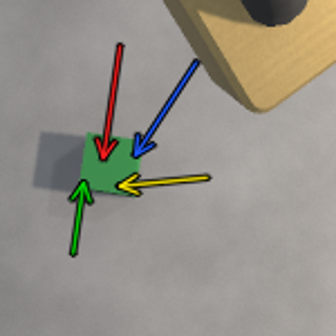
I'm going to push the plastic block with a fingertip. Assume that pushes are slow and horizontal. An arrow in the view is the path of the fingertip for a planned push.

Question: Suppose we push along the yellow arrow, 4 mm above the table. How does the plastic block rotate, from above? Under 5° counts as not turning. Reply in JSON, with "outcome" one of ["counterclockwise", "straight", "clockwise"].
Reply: {"outcome": "clockwise"}

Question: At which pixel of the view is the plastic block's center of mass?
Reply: (111, 165)

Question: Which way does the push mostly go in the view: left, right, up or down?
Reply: left

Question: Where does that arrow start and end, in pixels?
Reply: From (207, 177) to (119, 186)
